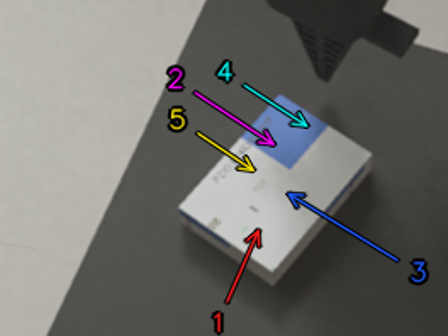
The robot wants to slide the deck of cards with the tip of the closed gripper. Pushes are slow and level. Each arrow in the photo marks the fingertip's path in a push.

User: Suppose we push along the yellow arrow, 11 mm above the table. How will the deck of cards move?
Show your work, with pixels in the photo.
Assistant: The push goes from (197, 133) to (253, 170).
In the photo, it goes mostly right.
The center of mass is at (276, 188).
The push's line passes through the center of mass.
Pushing right, through the center of mass, slides it with almost no turn.
Answer: It slides along with almost no turn.
